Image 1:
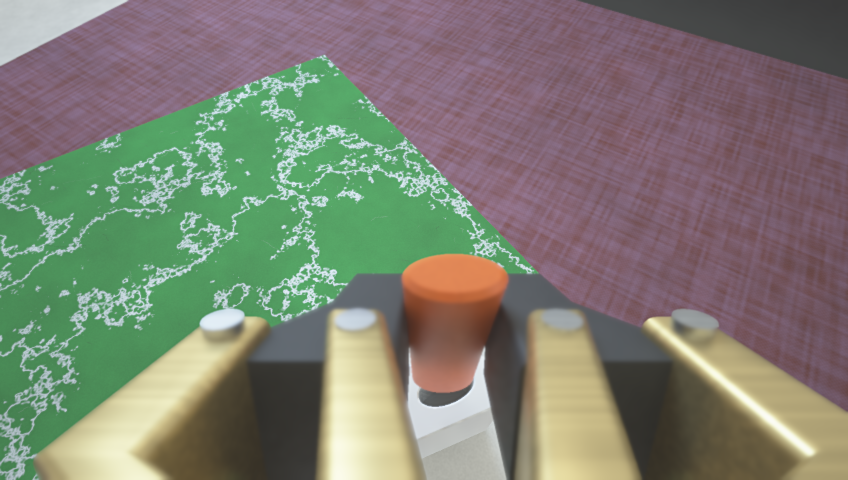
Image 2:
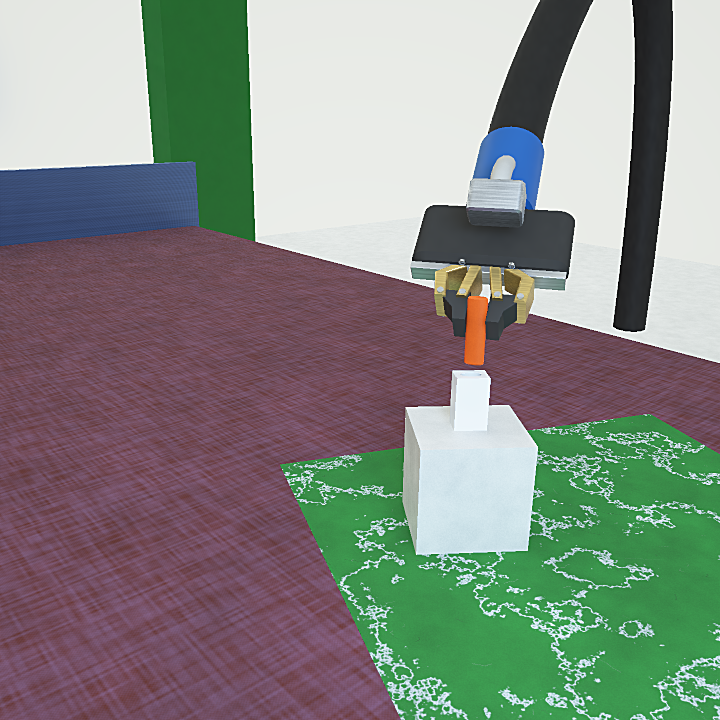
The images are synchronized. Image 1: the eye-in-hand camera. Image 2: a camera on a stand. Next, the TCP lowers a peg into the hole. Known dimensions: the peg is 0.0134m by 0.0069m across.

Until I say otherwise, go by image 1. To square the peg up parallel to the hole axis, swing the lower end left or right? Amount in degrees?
0°

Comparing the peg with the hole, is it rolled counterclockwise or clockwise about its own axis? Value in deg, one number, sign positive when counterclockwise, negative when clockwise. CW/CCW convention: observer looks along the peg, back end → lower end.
-22

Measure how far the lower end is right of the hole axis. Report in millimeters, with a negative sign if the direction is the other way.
-1.2

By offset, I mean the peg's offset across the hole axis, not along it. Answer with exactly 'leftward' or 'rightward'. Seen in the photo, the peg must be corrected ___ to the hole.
rightward

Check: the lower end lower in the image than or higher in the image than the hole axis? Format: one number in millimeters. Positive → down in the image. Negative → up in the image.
-0.2

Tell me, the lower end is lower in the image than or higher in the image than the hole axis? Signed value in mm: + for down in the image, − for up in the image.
-0.2

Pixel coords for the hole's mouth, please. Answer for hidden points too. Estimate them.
(446, 387)

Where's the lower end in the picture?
(442, 377)

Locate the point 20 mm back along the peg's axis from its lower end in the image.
(446, 346)

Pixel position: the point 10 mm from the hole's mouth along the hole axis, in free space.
(448, 375)

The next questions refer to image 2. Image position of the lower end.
(473, 363)

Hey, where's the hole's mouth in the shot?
(471, 374)

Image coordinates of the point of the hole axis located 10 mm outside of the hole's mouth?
(472, 360)

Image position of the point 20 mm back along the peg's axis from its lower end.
(475, 335)

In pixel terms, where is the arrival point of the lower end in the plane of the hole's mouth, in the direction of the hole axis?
(472, 374)

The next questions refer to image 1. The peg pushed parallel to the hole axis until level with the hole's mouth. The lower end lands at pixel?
(441, 386)
